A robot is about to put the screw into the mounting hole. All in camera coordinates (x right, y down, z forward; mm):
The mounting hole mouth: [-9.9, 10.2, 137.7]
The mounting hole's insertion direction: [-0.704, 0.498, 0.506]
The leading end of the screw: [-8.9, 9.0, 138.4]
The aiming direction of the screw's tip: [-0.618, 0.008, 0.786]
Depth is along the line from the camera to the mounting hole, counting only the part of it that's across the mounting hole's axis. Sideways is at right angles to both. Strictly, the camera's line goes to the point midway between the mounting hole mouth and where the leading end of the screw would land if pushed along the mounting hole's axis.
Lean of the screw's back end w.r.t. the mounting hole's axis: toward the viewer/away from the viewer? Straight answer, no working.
Toward

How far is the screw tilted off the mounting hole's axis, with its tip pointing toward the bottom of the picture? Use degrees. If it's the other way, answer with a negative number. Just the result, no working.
-21

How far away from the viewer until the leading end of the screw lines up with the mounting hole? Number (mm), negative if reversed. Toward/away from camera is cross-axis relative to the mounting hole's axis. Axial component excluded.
-1

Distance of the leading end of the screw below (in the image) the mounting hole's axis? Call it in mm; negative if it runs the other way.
0
